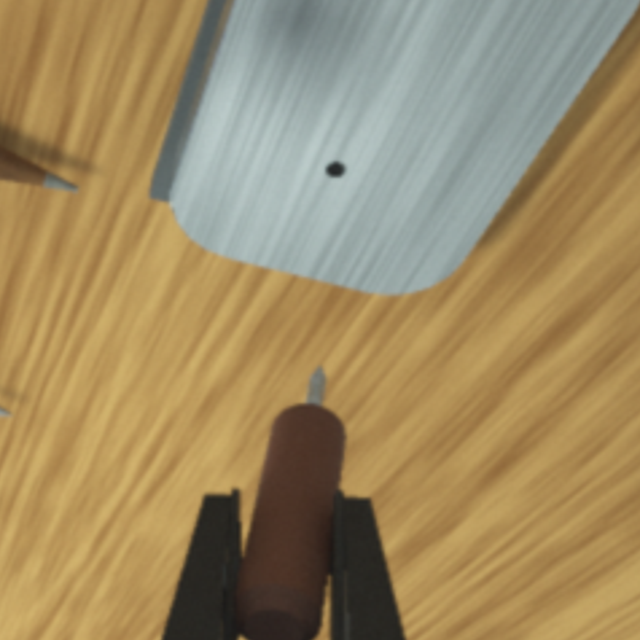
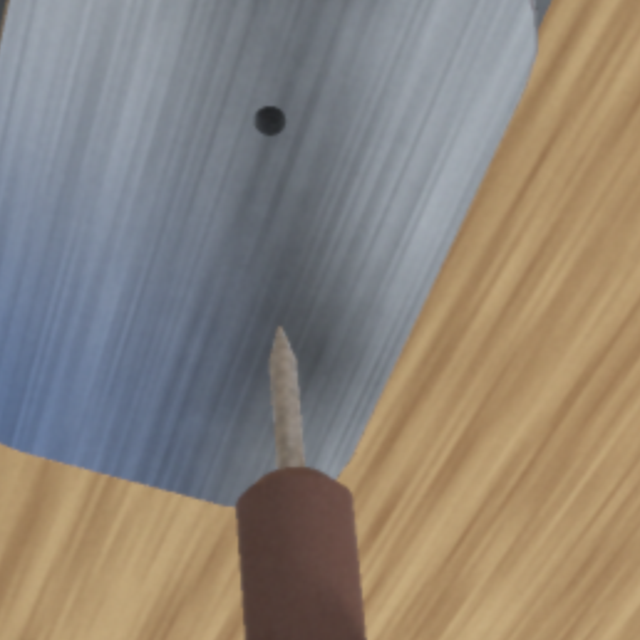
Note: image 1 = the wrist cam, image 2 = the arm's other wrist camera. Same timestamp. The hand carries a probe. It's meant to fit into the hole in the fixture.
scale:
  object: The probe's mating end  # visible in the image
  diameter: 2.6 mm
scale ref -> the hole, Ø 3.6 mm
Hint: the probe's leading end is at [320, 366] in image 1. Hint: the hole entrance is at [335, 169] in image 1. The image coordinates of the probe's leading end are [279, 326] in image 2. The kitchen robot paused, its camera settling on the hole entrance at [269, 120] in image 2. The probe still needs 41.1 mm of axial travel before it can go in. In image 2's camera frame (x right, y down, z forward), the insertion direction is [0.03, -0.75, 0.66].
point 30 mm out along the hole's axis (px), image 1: [336, 304]
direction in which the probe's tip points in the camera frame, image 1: [0.13, -0.62, 0.77]
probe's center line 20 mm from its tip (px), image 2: [295, 513]
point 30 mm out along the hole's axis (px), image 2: [259, 274]
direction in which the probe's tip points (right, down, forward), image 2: [-0.07, -0.93, 0.35]
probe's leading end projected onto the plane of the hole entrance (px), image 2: [291, 107]
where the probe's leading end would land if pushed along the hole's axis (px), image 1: [321, 177]
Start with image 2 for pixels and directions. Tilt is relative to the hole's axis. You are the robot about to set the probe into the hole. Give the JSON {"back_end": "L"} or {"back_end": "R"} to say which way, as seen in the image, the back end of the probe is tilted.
{"back_end": "R"}
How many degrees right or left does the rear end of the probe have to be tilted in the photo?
7° left.
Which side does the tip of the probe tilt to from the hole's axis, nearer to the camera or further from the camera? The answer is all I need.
nearer
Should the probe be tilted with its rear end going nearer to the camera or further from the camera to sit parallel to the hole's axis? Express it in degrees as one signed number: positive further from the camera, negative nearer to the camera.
-21
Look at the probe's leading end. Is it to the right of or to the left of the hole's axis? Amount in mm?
2 mm right
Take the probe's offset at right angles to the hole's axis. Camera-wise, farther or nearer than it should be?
Nearer
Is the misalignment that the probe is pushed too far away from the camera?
No
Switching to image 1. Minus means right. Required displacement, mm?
-2 mm
